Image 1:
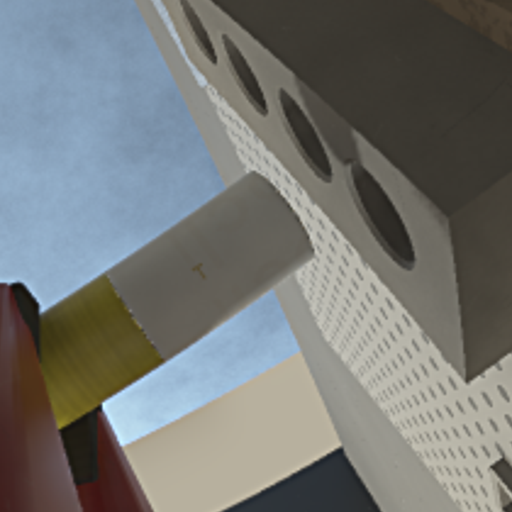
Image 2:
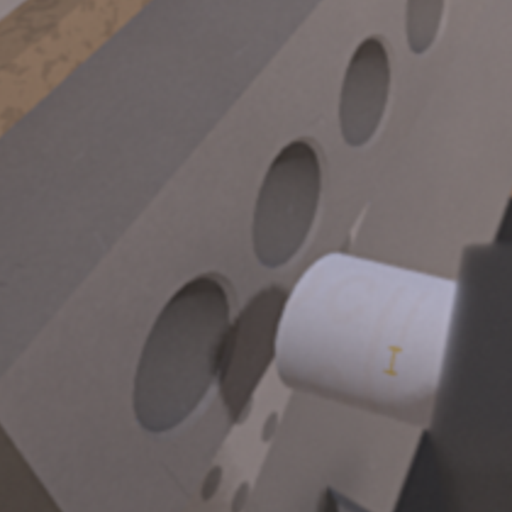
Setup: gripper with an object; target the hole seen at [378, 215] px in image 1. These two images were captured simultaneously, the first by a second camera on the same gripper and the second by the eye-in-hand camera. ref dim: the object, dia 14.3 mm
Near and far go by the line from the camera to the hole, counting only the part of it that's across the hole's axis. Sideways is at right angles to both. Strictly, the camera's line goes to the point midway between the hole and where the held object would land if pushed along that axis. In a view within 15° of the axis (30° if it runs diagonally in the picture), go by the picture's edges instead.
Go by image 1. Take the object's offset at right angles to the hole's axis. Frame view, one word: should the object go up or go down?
down

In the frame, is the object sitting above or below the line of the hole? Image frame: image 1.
Above

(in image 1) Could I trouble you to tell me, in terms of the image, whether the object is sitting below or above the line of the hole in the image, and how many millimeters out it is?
Above, 6.7 mm

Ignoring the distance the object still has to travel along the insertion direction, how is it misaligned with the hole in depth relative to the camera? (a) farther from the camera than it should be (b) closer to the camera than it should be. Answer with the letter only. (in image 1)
a

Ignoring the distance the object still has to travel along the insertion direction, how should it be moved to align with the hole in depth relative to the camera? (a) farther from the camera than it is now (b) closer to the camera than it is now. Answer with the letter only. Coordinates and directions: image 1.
b

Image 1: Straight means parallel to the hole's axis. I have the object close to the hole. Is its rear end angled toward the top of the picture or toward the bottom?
Bottom

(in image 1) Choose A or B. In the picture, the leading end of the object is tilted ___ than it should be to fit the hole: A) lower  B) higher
B

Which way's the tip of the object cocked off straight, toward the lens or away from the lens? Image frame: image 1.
Away
